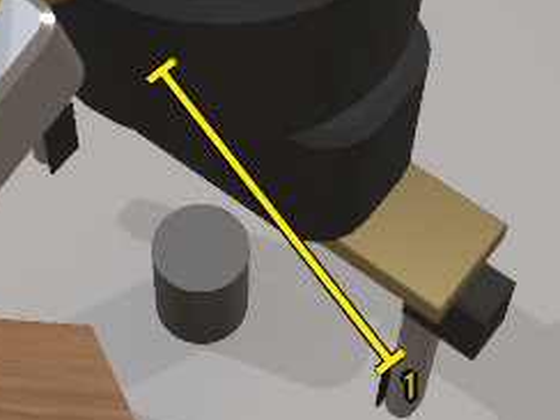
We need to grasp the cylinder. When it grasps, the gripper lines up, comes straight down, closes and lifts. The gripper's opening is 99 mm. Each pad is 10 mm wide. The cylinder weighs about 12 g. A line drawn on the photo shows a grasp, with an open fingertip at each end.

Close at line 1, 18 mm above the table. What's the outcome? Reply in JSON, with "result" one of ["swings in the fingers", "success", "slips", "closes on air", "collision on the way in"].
{"result": "closes on air"}
